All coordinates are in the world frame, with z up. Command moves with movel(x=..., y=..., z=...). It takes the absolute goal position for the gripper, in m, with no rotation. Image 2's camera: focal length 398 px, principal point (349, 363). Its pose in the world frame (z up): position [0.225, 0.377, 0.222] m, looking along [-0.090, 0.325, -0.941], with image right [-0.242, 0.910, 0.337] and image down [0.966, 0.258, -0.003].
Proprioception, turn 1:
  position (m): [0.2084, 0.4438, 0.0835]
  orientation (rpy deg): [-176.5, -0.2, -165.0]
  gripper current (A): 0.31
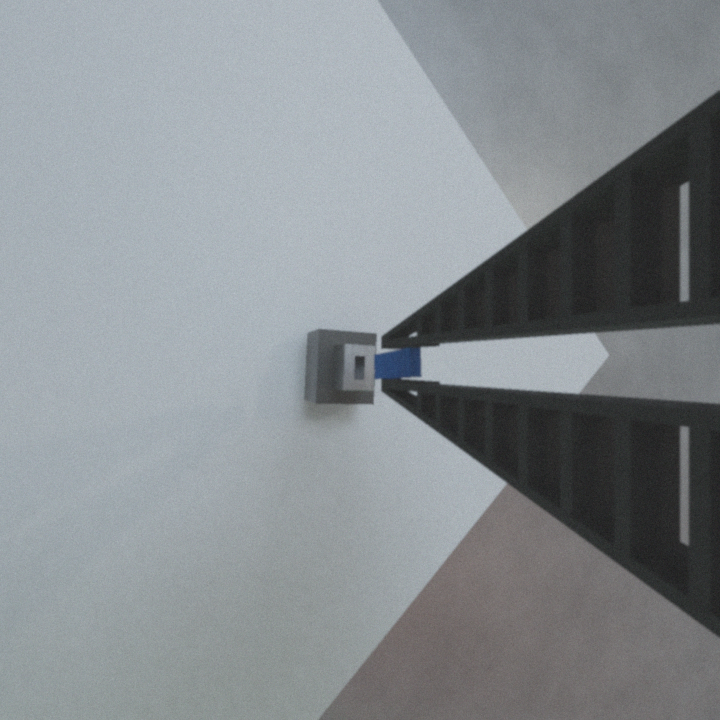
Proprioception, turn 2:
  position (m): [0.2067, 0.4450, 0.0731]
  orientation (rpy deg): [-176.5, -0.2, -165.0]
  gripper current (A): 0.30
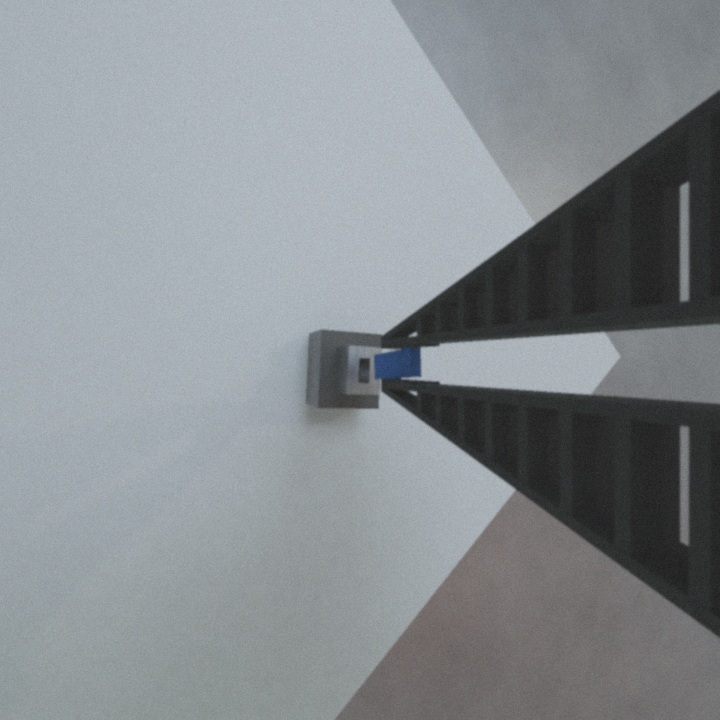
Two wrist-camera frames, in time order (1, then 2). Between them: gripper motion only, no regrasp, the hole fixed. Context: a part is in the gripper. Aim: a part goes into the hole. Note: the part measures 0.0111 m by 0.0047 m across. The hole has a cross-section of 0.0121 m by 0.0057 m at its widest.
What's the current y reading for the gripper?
0.4450

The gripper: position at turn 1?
[0.2084, 0.4438, 0.0835]
